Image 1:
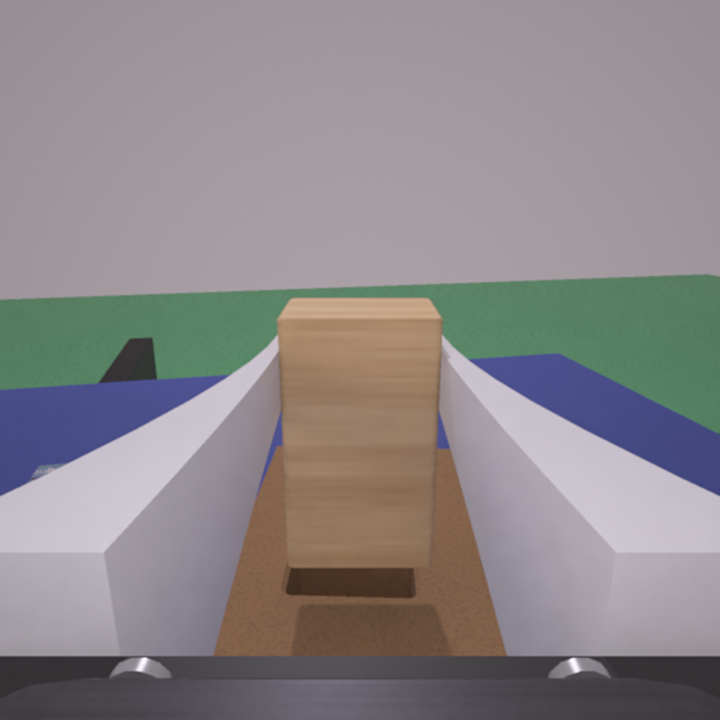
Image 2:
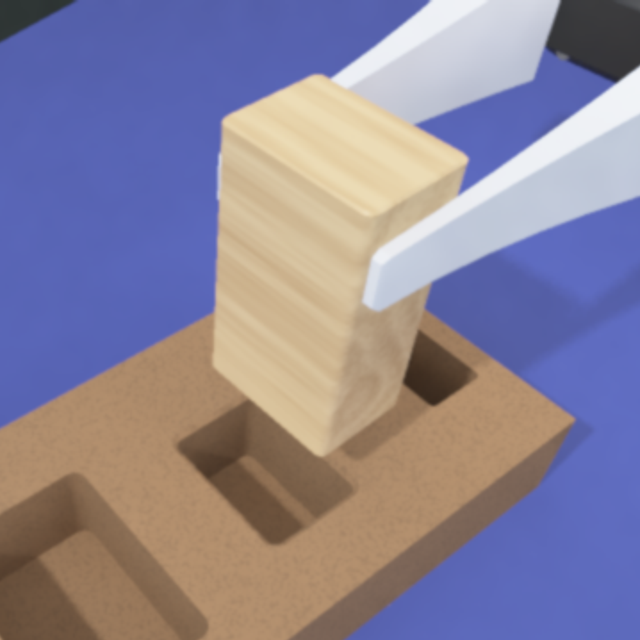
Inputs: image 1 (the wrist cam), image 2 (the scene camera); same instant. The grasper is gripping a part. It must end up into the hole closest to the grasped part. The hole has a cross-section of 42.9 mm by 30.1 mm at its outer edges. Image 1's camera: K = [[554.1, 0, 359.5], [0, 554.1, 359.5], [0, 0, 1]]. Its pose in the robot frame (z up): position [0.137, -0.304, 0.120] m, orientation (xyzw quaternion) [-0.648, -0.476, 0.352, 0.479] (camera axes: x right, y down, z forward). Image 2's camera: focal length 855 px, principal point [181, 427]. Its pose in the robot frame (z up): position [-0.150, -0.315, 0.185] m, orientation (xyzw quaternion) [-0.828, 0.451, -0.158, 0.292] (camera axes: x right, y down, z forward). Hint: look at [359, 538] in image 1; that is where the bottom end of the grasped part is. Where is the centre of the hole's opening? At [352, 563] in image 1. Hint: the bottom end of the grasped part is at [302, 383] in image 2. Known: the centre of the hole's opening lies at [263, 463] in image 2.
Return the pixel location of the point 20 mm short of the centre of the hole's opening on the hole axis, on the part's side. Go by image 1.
[352, 513]

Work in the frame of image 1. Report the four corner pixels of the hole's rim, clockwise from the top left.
[297, 536], [411, 539], [416, 595], [284, 591]

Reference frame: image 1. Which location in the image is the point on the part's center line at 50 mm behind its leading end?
[359, 388]

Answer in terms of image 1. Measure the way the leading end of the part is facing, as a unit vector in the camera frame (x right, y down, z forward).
[0.00, 0.96, 0.29]

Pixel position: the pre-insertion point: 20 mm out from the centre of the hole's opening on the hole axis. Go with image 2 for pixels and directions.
[269, 417]

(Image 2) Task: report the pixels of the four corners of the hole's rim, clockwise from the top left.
[173, 441], [254, 392], [357, 486], [274, 545]

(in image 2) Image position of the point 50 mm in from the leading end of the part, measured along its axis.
[326, 232]

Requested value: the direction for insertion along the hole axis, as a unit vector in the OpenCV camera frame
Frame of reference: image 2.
[0.00, 0.63, 0.78]

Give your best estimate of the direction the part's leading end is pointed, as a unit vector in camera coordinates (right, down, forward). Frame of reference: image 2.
[0.00, 0.63, 0.78]

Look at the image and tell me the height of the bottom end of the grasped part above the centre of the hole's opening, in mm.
20 mm

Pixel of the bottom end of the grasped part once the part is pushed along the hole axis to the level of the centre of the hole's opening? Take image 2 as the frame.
[294, 431]

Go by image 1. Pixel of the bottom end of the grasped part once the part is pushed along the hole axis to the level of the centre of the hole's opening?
[359, 592]

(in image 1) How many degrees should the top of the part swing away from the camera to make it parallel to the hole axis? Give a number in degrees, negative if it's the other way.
0

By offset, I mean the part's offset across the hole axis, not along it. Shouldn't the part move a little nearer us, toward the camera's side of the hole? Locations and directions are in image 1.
No

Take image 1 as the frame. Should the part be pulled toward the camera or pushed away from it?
pushed

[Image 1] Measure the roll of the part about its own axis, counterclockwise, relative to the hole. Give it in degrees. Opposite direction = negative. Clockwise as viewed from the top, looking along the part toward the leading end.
+2

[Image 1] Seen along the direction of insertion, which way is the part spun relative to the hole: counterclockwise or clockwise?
It's spun counterclockwise.
